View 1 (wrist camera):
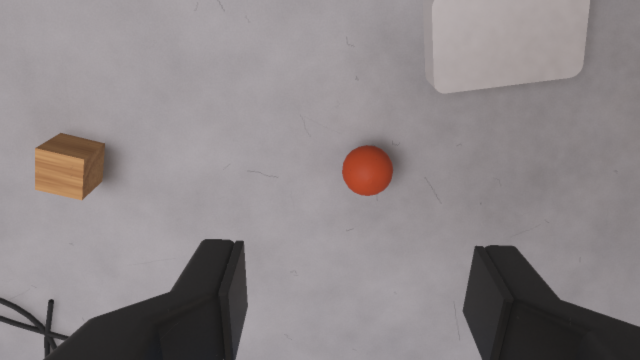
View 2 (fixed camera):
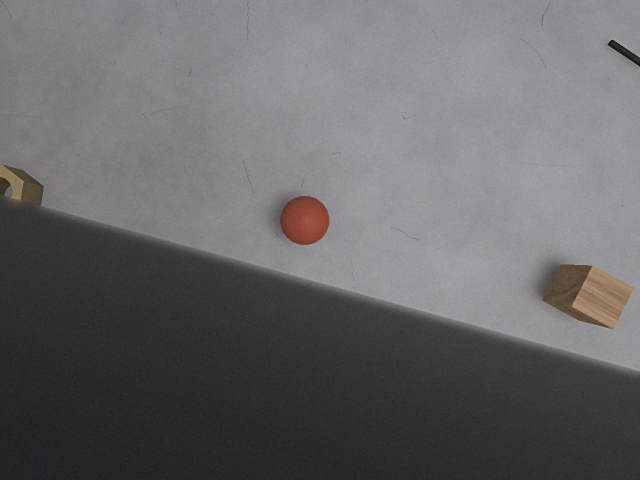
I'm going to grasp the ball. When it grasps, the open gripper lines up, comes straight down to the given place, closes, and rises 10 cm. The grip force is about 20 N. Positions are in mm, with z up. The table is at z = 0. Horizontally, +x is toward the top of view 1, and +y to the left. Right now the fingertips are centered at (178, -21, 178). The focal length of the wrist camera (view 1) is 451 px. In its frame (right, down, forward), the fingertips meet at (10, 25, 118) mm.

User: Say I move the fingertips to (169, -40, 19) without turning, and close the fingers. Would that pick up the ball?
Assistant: No.

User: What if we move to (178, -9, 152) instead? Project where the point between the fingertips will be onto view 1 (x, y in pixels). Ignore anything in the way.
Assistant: (313, 225)

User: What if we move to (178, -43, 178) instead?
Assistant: (442, 277)

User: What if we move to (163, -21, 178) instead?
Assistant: (355, 320)

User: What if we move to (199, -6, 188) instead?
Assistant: (296, 226)
